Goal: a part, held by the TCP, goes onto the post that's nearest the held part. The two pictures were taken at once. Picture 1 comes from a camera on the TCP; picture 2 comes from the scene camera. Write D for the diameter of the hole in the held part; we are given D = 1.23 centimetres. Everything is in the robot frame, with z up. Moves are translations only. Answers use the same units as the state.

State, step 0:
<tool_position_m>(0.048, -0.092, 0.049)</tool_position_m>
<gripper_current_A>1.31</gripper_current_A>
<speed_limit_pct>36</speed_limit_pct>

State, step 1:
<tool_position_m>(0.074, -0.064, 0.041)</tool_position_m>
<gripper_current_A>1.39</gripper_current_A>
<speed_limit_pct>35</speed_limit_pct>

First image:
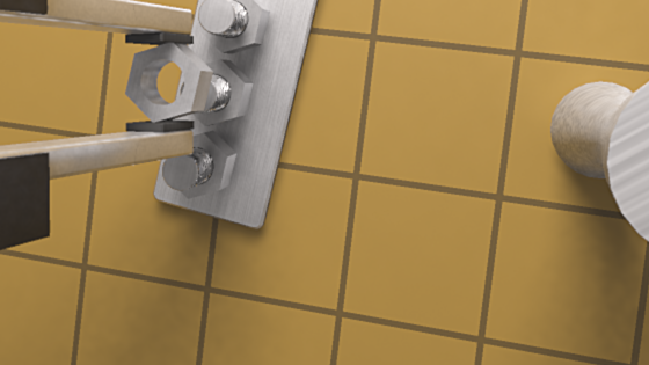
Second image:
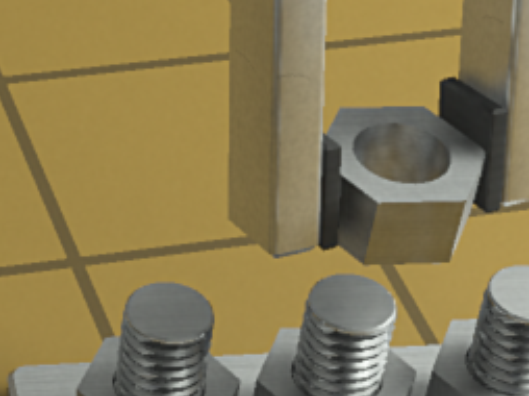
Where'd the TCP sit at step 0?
(0.048, -0.092, 0.049)
